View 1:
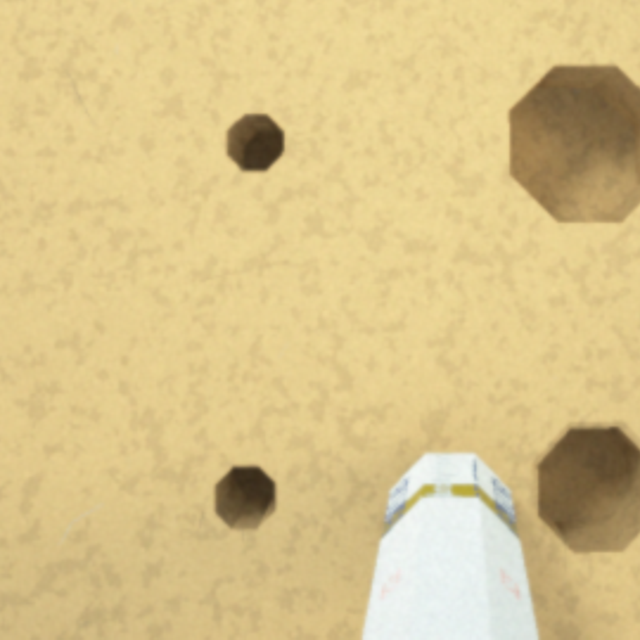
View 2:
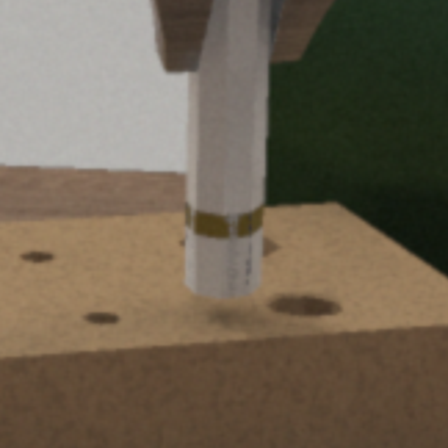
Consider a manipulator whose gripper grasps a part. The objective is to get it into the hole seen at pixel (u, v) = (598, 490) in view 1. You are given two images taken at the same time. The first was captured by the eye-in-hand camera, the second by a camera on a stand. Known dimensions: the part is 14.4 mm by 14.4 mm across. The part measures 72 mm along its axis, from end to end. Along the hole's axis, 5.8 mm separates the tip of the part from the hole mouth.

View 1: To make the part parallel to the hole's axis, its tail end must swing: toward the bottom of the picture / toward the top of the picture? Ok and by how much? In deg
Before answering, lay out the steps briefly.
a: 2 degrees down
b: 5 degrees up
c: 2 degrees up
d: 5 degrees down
Tip at (450, 515)
30 mm back along its center line: (450, 620)
If it were straight, that would be at (469, 590)
The difference has a component of 29.8 px toward the bottom of the picture
At about 11.66 px/mm, that's 29.8 / 11.66 = 2.6 mm
Its tail end leans asin(2.6 / 30) = 5° that way, so its tip points toward the top of the picture
Answer: b
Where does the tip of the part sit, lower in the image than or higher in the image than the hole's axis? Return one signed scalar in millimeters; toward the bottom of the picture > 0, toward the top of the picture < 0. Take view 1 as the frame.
+1.5
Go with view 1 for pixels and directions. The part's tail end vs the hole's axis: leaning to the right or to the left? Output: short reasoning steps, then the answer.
Tip at (450, 515)
30 mm back along its center line: (450, 620)
If it were straight, that would be at (469, 590)
The difference has a component of 19.2 px to the left
At about 10.82 px/mm, that's 19.2 / 10.82 = 1.8 mm
Its tail end leans asin(1.8 / 30) = 3° that way, so its tip points to the right
Answer: left
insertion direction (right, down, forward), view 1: [-0.06, 0.18, 0.98]
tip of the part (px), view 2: (222, 284)
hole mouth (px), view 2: (305, 303)
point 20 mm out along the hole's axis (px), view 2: (311, 207)
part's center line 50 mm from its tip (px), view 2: (229, 37)
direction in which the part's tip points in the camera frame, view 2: [0.00, 0.82, 0.58]
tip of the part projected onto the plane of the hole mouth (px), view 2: (221, 311)
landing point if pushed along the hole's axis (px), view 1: (447, 505)
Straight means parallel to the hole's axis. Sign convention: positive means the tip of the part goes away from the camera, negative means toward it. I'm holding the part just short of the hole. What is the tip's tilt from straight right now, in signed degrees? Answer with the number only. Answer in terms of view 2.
6
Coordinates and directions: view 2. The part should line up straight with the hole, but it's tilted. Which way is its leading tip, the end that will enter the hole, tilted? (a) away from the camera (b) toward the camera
a
